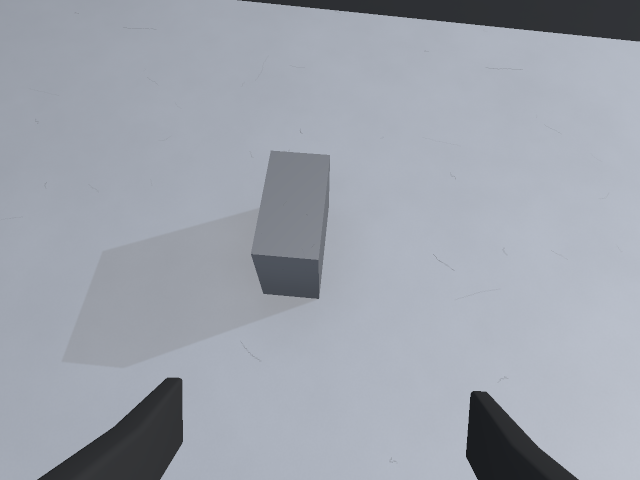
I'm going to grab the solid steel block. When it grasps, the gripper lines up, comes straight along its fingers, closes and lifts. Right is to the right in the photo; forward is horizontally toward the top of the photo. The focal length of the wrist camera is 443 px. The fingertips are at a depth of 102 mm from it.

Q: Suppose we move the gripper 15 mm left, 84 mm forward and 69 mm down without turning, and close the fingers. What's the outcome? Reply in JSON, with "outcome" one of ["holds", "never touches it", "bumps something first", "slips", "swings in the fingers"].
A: {"outcome": "holds"}

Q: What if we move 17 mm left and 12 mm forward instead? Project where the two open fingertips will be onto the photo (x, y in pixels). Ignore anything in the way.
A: (119, 359) and (388, 371)

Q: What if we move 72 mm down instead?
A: (235, 437) and (412, 446)
